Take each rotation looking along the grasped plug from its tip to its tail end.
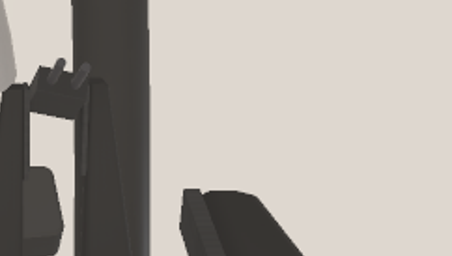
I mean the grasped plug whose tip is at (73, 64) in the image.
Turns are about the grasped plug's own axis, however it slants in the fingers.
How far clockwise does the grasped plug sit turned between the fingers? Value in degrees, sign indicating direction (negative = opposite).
15
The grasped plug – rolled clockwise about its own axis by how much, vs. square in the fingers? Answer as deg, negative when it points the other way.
15
